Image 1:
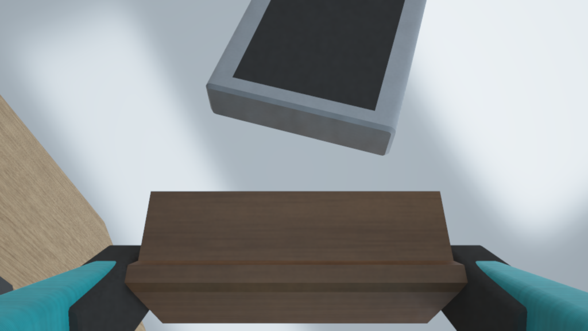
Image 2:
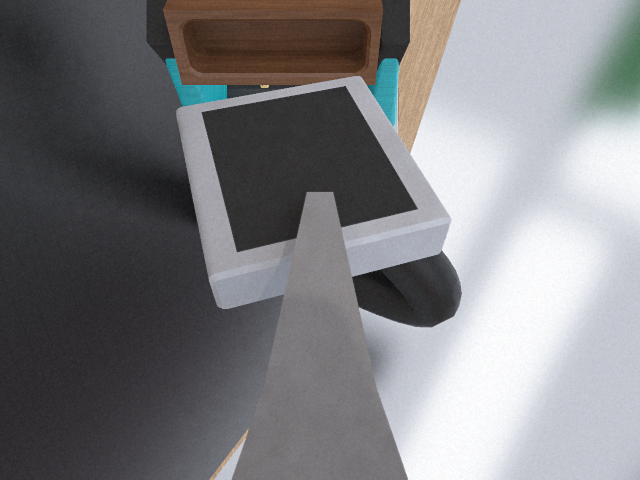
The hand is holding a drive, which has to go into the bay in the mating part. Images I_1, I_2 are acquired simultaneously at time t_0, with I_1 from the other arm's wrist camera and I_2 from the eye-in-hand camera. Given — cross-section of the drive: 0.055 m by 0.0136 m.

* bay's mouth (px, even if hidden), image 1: [294, 215]
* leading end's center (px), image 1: [296, 122]
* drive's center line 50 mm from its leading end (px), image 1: [338, 9]
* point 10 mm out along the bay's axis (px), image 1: [294, 182]
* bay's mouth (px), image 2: [276, 49]
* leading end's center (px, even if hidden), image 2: [273, 108]
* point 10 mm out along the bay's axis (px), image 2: [274, 66]
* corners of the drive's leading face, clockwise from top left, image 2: [178, 108], [358, 76], [355, 108], [187, 141]
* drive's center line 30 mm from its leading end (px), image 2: [300, 176]
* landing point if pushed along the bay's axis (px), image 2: [278, 57]
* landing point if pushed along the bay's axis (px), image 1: [297, 211]
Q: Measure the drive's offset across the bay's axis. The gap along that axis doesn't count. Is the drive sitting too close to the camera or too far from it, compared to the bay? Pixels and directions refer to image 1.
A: Too close
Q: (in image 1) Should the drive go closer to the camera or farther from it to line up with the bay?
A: Farther
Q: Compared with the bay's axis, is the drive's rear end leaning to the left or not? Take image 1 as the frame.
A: no
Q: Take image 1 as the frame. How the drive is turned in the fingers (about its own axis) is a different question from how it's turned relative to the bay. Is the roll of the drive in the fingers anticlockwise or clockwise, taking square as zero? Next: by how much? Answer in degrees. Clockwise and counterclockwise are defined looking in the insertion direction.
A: anticlockwise, 0.1 degrees
